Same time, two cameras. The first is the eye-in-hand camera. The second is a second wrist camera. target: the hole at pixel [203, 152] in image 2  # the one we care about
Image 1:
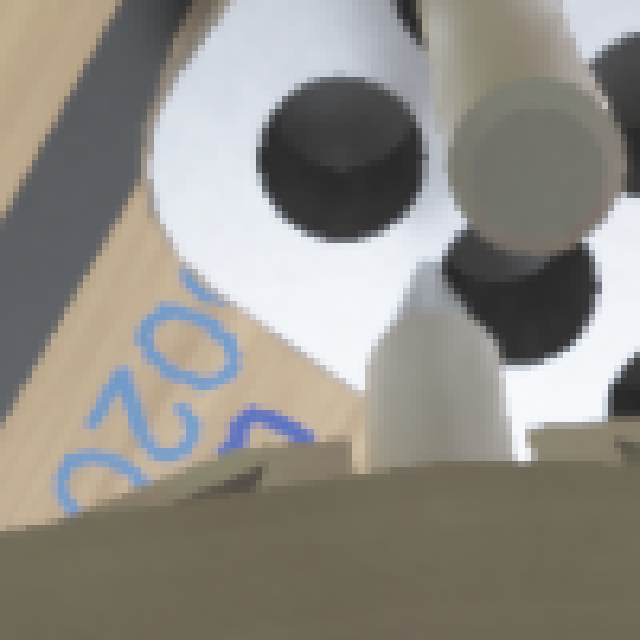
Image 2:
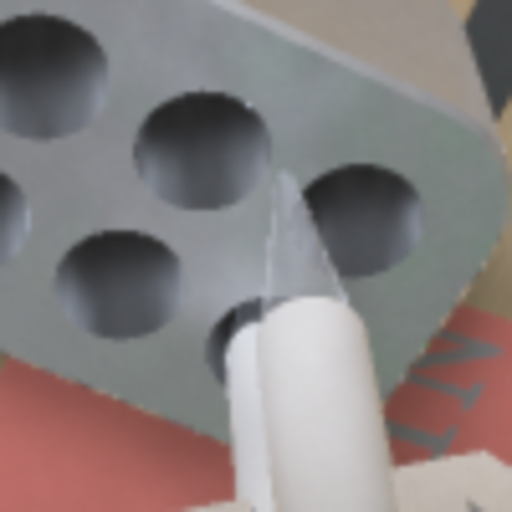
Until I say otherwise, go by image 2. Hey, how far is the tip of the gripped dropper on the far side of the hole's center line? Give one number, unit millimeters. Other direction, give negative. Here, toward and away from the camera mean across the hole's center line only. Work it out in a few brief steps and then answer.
Image 2: leading end at (284, 178), hole at (203, 152)
Image 1: leading end at (425, 268), hole at (517, 288)
Let g be the gap along the axis, d the offset away from image 2's camera, and s the offset to the right in image 2
s ≈ 5.9 mm
In image 2 it looks 2.3 mm out along the axis: 0.5 g + 0.87 d - 0.04 s = 2.3
In image 1 it looks -2.5 mm out along the axis: 0.28 g - 0.92 d - 0.27 s = -2.5
Solving: g = 2.2 mm, d = 1.7 mm
Answer: +1.7
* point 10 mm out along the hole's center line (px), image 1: (528, 336)
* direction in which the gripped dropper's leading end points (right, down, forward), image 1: [-0.03, -0.38, 0.92]
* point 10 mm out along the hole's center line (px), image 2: (207, 222)
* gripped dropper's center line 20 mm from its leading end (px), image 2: (309, 333)
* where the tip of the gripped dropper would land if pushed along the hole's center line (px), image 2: (282, 163)
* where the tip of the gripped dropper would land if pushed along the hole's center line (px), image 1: (424, 258)
